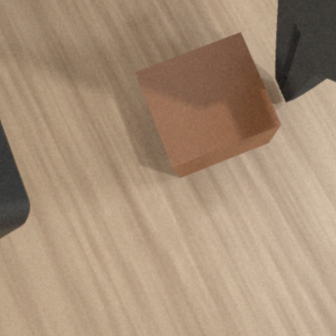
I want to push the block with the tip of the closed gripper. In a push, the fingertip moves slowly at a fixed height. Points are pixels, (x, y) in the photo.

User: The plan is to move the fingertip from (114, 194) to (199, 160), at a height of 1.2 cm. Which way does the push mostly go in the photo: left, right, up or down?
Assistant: right

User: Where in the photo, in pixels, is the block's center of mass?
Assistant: (208, 110)

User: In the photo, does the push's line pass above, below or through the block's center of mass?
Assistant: Below it

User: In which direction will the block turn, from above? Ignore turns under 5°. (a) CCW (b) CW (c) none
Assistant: a
